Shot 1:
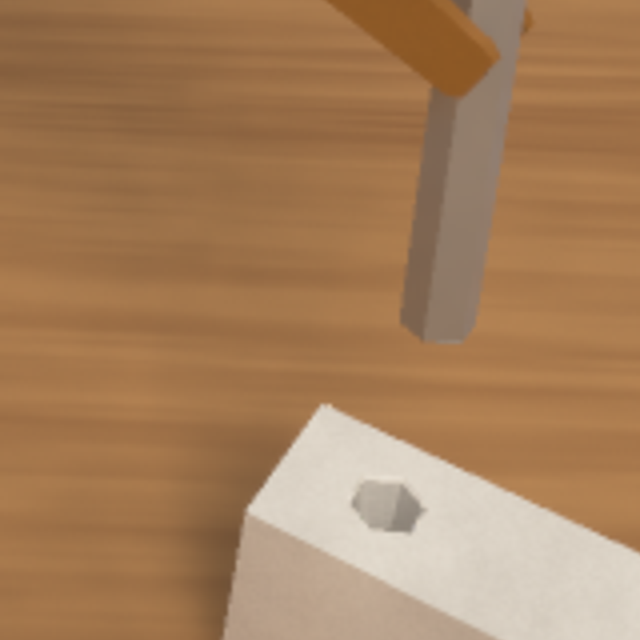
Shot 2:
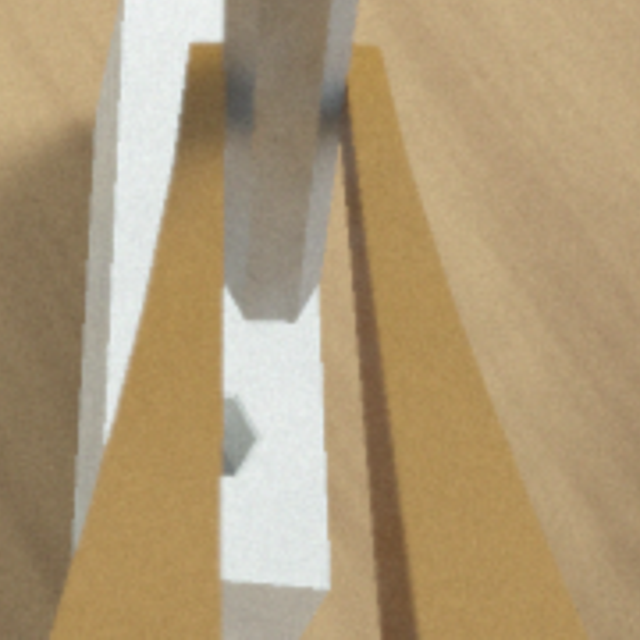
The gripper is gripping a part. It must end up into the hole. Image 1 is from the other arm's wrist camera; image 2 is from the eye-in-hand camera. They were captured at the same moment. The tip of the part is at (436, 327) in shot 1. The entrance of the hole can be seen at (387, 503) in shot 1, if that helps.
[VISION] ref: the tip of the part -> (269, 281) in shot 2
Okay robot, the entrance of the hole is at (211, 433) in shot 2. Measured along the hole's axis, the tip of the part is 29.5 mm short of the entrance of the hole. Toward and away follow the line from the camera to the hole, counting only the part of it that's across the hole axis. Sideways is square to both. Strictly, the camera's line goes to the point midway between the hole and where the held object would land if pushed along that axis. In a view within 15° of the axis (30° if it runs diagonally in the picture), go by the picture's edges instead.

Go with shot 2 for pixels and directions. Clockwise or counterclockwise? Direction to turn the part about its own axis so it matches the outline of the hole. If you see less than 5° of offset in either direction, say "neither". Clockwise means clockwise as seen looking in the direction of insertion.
neither

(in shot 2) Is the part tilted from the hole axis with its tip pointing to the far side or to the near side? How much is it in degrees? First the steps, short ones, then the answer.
Tip at (269, 281)
30 mm back along its center line: (281, 125)
If it were straight, that would be at (347, 84)
The difference has a component of 58.4 px to the near side
At about 11.77 px/mm, that's 58.4 / 11.77 = 5.0 mm
Its top leans asin(5.0 / 30) = 10° that way, so its tip points to the far side
Final answer: Far side, 10°

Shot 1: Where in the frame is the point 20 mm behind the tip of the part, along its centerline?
(460, 166)

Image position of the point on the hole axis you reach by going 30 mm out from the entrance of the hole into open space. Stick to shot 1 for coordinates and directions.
(431, 320)

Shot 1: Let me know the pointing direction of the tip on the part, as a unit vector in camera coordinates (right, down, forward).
[-0.03, 0.91, 0.42]

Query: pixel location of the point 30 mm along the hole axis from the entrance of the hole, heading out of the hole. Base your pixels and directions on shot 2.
(269, 287)

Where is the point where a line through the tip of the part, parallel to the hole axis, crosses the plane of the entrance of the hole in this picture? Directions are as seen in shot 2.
(213, 425)

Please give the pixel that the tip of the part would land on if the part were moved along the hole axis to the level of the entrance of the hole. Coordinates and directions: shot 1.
(392, 507)
